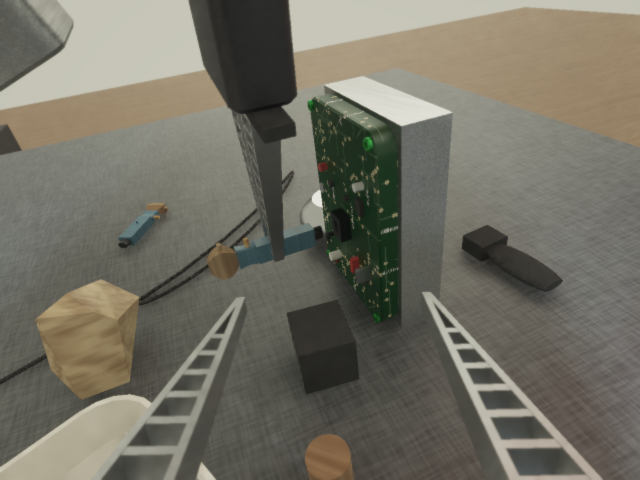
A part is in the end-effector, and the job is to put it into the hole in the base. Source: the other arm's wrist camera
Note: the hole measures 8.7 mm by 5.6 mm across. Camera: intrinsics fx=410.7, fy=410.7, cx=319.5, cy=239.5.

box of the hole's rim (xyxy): [333, 219, 338, 233]
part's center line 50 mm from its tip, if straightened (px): [240, 257]
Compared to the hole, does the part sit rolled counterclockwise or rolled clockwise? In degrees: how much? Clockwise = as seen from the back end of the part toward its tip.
Unclear from this view: somewhere between 26° clockwise and 8° counterclockwise. A closer look or another angle would help.
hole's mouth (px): [336, 226]
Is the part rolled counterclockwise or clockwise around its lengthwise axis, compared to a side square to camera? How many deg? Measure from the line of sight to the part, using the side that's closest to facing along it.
Can't tell exactly from this view: somewhere between 54° clockwise and 21° clockwise. I'd look again from closer, or from another side.
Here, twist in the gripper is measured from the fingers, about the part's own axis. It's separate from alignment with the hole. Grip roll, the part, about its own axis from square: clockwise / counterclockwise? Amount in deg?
Unclear from this view: probably between 10° clockwise and 24° counterclockwise. A closer look or another angle would help.
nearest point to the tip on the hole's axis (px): [324, 230]
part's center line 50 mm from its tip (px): [240, 257]
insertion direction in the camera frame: [0.92, -0.30, 0.24]
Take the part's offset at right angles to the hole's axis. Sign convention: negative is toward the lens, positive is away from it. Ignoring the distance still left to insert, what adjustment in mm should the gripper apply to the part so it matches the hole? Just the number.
-6.4
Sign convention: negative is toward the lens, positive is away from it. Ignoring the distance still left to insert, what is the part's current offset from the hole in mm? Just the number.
6.4
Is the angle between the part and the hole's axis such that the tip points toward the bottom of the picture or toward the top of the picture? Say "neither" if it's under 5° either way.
neither
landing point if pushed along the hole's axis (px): [333, 227]
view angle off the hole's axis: 73°
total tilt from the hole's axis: 0°
